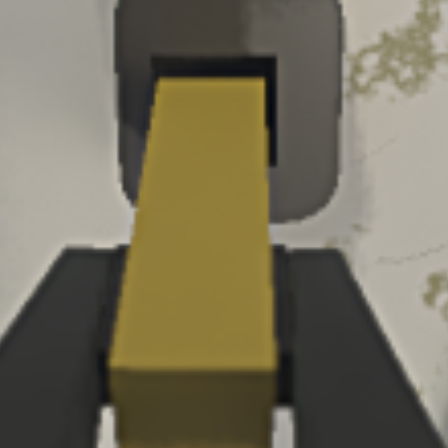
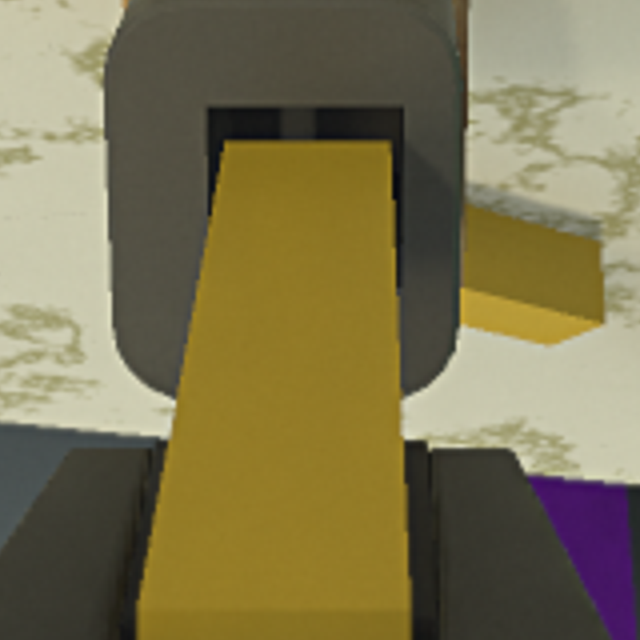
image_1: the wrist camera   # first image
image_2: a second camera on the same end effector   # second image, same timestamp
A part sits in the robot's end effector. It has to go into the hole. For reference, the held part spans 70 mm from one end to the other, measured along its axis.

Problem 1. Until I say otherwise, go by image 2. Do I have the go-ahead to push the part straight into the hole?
Yes. It's lined up and straight, so slide it straight in.
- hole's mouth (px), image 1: (214, 112)
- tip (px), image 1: (211, 127)
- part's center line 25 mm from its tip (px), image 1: (206, 208)
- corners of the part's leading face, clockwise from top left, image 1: (158, 79), (263, 79), (263, 173), (161, 172)
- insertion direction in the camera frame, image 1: [-0.01, -0.26, 0.96]
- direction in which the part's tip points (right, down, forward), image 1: [0.00, -0.26, 0.96]
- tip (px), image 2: (308, 218)
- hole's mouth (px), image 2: (305, 198)
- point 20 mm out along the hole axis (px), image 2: (297, 291)
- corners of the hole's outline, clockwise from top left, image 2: (205, 106), (403, 106), (402, 287), (210, 286)
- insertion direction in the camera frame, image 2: [0.01, -0.26, 0.96]
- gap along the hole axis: 5.1 mm
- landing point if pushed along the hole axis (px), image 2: (310, 197)
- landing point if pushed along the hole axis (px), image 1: (212, 113)
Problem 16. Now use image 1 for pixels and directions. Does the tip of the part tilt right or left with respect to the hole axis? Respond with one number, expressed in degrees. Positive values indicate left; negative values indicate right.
0
